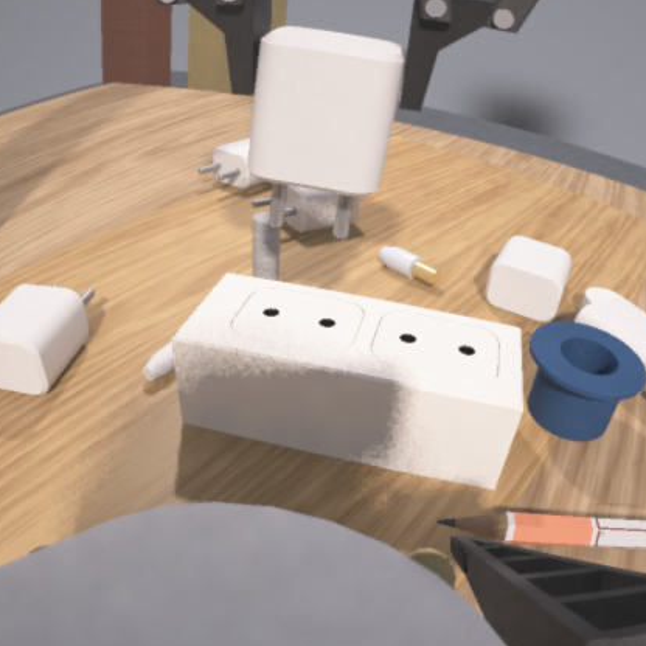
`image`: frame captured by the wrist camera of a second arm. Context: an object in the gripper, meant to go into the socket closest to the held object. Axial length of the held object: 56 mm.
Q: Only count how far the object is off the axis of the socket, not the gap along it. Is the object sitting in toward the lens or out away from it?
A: in
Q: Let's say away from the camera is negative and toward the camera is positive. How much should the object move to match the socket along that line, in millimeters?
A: -3.9 mm
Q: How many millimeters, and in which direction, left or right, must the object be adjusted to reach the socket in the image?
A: 1.4 mm, left
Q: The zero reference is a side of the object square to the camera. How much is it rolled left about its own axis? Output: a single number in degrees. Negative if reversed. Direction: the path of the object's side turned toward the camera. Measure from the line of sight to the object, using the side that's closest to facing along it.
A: 7
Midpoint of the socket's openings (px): [298, 317]
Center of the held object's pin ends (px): [307, 229]
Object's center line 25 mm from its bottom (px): [319, 148]
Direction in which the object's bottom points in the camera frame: [-0.19, 0.73, 0.65]
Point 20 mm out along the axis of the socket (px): [301, 262]
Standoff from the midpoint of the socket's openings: 32.8 mm
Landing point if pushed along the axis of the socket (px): [303, 324]
